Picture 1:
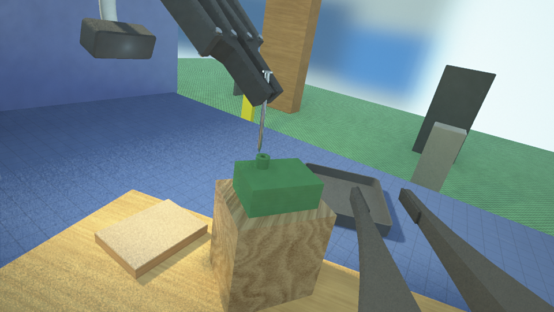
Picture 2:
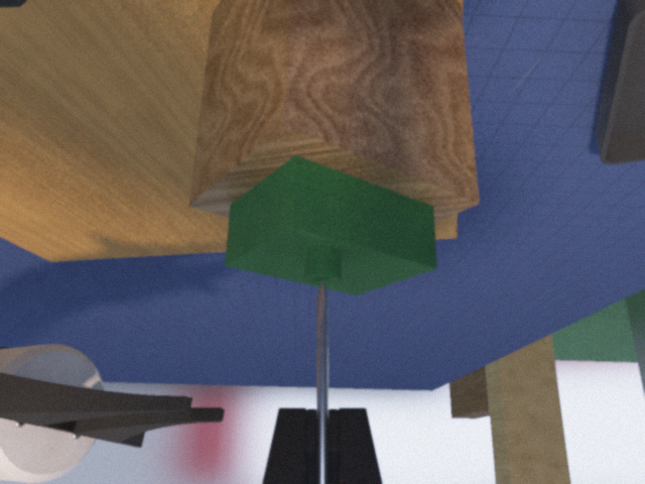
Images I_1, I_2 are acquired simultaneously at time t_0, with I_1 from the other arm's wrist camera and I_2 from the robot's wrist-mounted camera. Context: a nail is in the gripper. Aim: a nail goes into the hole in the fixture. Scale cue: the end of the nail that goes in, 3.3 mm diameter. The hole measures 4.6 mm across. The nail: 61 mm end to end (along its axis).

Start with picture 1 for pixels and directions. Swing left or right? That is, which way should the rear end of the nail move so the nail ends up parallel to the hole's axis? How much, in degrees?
right, 2.1°

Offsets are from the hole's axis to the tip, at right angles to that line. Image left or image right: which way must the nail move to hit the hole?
Image right

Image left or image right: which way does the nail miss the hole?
Image left

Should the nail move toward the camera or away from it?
toward

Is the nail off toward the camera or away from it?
away

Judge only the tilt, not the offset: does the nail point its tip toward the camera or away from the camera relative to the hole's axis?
toward

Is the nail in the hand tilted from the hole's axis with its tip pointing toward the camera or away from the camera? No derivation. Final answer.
toward
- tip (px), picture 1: (258, 152)
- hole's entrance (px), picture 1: (263, 155)
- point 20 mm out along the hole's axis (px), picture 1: (267, 131)
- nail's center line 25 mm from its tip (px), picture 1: (262, 121)
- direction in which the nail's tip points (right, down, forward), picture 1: [-0.12, 0.92, 0.38]
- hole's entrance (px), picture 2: (322, 280)
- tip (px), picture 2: (322, 280)
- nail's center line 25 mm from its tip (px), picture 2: (322, 364)
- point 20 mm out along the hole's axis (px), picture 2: (321, 345)
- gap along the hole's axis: 1.3 mm
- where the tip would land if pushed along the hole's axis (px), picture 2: (322, 276)
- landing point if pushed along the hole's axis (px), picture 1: (258, 154)

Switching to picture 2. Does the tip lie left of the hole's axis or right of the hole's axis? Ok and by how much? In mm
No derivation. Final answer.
left, 0.1 mm
